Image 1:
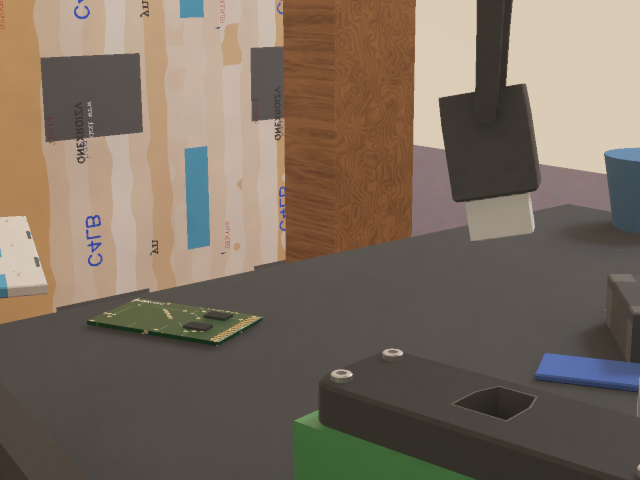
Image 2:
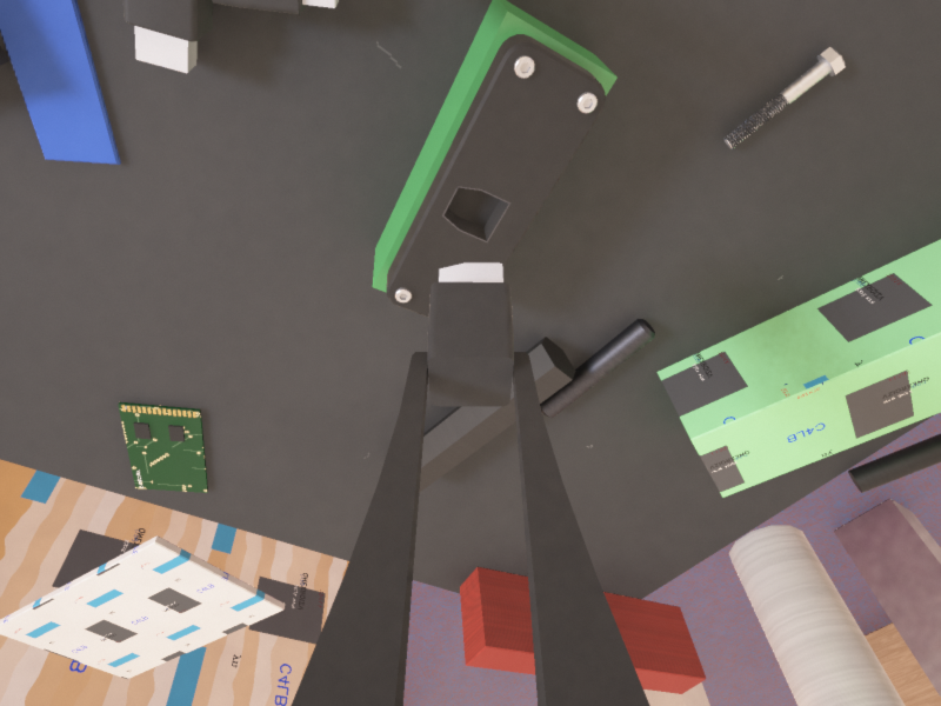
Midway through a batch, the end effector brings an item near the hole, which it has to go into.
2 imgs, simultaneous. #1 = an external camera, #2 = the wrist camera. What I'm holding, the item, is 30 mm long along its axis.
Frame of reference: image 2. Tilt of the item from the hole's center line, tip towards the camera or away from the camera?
towards
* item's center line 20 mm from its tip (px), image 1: (490, 139)
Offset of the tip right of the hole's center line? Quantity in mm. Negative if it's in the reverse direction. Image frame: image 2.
-4.3
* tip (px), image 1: (504, 233)
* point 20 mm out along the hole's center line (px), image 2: (481, 246)
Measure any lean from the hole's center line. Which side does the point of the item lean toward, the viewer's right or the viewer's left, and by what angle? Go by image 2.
The viewer's right, 6°
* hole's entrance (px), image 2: (474, 212)
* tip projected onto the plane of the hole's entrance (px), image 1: (498, 394)
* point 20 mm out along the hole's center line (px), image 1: (501, 312)
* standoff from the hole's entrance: 36.3 mm
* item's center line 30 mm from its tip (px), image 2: (470, 382)
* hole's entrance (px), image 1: (498, 401)
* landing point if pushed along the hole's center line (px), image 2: (459, 214)
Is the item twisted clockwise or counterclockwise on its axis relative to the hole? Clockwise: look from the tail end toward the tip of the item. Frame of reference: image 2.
counterclockwise
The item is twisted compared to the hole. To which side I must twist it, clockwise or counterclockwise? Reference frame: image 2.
Clockwise
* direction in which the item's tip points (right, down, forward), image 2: [0.00, -0.77, 0.64]
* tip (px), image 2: (470, 282)
